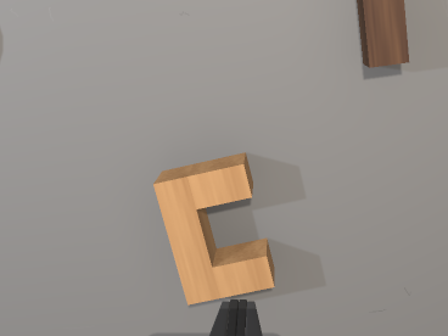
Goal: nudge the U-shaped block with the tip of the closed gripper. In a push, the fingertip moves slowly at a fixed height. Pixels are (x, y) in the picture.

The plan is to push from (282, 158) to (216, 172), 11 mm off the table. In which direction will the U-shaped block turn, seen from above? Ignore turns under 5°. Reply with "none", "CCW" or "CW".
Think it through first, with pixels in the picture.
In the picture, it goes mostly left.
The center of mass is at (210, 229).
The push's line passes above the center of mass.
Pushing left, above the center of mass, turns it counterclockwise.
Answer: CCW
